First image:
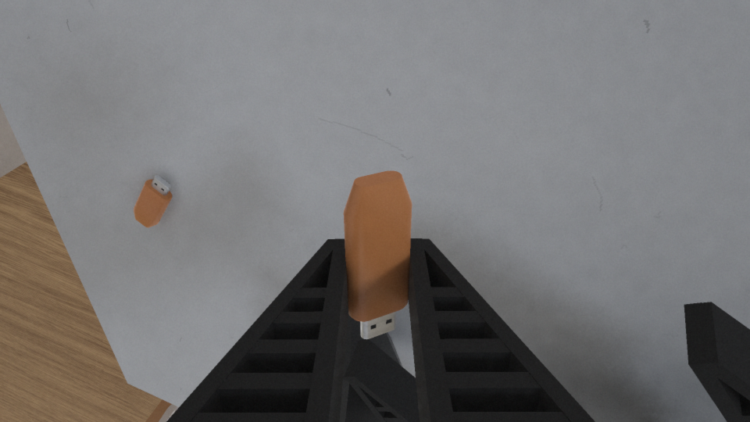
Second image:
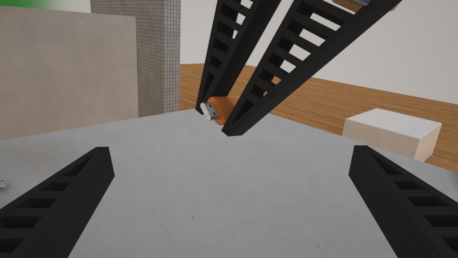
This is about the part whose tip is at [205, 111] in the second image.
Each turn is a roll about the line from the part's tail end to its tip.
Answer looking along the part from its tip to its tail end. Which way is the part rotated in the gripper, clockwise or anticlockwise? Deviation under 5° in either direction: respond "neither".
Clockwise

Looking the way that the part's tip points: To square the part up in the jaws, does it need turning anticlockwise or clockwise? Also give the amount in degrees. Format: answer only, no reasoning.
Clockwise, 25.9°

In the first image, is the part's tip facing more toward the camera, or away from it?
Away

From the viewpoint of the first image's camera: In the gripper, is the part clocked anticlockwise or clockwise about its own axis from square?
Anticlockwise

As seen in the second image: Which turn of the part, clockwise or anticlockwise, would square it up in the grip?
Anticlockwise
